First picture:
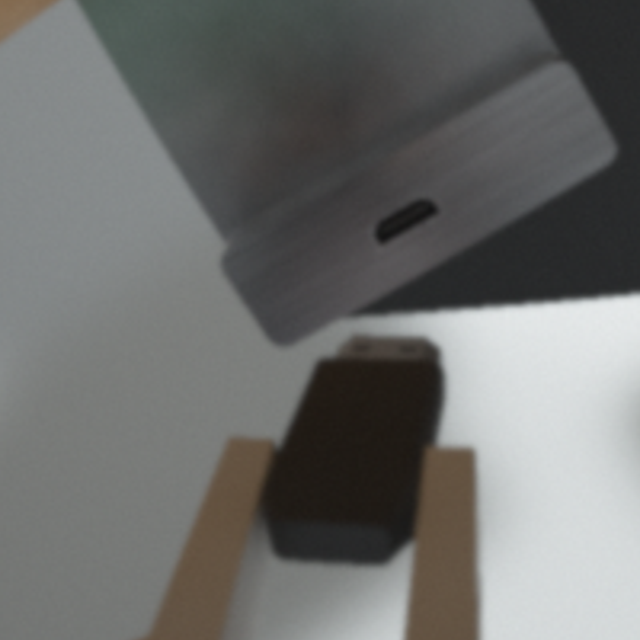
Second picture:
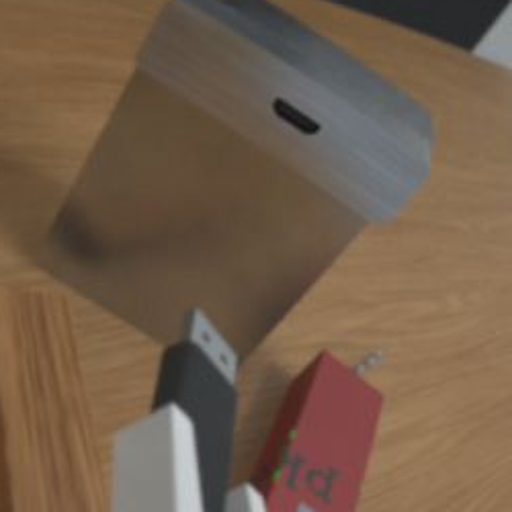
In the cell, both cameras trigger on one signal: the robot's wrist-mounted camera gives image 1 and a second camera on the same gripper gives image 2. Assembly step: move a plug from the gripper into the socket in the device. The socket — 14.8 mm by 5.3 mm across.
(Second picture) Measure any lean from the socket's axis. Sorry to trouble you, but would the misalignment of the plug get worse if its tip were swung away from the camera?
No
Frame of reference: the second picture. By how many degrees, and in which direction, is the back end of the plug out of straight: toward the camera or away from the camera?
5°, away from the camera
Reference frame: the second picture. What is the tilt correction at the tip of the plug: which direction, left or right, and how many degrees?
Right, 9°
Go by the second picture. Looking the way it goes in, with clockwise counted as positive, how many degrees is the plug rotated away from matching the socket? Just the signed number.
+29
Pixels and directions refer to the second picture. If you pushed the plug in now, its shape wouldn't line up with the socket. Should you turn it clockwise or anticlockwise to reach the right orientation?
Turn it anticlockwise.
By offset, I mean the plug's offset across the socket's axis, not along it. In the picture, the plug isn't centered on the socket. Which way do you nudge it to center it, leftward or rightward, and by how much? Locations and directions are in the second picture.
Rightward, 1.9 mm
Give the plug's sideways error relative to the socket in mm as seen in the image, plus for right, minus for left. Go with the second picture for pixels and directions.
-1.9 mm
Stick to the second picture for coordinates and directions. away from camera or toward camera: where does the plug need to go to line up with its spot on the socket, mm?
toward camera, 9.1 mm
